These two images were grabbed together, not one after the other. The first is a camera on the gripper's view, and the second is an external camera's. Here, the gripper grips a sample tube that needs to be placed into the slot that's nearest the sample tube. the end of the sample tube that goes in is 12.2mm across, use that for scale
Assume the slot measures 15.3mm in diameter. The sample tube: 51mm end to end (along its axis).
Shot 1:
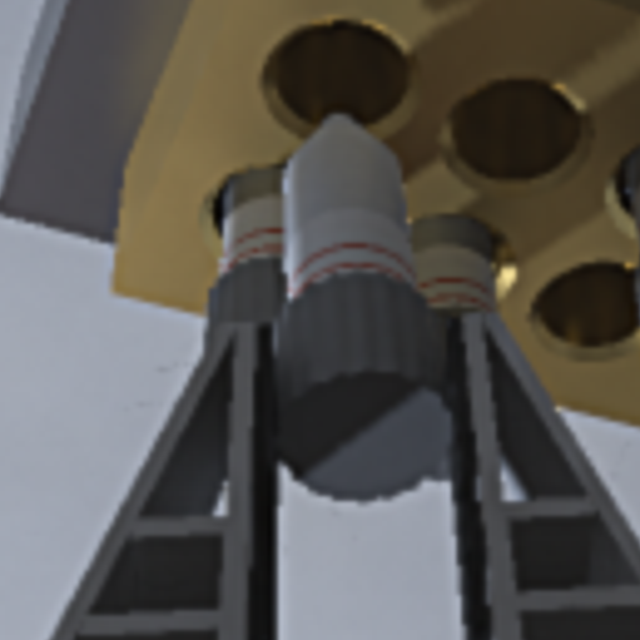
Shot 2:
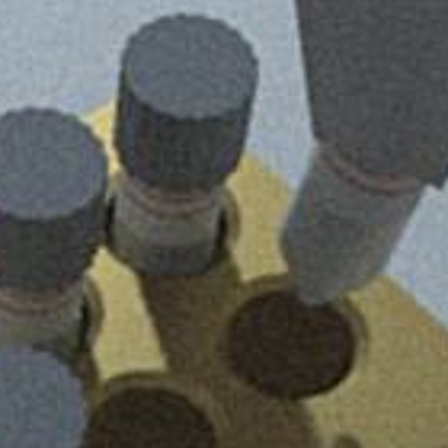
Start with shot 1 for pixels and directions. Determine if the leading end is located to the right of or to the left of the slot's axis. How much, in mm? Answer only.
Left, 1 mm

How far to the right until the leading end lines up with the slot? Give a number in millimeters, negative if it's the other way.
+1

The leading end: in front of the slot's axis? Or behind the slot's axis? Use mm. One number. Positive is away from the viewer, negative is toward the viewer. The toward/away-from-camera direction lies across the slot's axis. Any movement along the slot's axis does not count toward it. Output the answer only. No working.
-1

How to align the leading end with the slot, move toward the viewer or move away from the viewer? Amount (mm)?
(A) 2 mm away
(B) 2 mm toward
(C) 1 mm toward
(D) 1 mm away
D

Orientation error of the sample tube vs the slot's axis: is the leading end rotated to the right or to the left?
Left

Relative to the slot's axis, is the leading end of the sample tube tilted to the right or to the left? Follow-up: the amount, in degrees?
Left, 2°

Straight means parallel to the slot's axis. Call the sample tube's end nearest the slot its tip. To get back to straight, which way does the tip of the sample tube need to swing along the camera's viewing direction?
Toward the camera

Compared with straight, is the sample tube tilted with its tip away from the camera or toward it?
It's tilted with its tip away from the camera.

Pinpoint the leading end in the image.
(338, 126)

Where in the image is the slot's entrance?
(342, 84)

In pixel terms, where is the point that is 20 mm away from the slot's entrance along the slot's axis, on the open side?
(345, 198)

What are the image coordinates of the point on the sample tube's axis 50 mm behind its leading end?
(365, 432)

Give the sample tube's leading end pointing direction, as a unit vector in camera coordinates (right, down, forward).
[-0.15, -0.59, 0.80]

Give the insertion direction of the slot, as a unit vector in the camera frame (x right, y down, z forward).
[-0.11, -0.67, 0.74]

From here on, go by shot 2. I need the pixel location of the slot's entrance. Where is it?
(292, 336)

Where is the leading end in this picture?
(311, 294)

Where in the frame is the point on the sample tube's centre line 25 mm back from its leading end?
(365, 173)

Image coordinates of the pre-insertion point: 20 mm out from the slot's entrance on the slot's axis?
(318, 235)

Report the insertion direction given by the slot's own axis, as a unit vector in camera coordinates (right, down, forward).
[0.01, 0.59, 0.81]

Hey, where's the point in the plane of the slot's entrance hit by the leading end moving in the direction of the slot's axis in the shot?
(300, 335)

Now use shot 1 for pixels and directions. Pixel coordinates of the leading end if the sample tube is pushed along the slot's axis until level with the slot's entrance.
(337, 79)

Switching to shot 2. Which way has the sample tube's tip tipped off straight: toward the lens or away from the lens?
Away from the lens, by 3°.

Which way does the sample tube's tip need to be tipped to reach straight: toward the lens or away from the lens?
Toward the lens, by 3°.
